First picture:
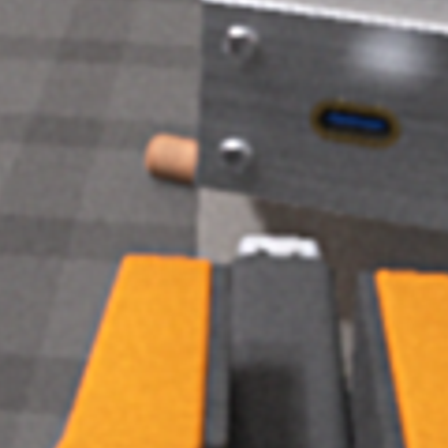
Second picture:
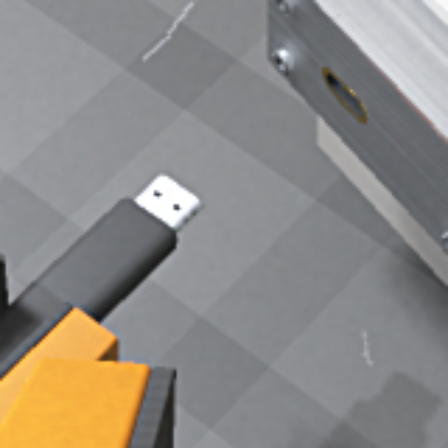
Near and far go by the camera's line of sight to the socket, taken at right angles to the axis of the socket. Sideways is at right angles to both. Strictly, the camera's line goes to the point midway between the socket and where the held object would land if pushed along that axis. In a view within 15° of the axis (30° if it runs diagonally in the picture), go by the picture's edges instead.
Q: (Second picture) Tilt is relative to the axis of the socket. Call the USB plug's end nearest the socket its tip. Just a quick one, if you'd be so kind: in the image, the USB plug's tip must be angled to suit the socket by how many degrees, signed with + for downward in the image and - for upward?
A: +12°
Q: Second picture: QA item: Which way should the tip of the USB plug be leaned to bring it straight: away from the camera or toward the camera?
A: The tip should be leaned 10° toward the camera.
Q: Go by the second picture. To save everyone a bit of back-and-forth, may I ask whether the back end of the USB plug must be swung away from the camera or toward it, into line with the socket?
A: Away
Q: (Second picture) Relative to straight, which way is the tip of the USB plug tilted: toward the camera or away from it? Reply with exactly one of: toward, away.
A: away
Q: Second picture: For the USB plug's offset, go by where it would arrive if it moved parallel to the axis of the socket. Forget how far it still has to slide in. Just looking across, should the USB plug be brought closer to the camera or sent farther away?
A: closer
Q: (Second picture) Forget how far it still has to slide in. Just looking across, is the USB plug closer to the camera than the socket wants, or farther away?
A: farther away
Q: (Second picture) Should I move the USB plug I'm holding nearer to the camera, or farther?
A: I should move it nearer.
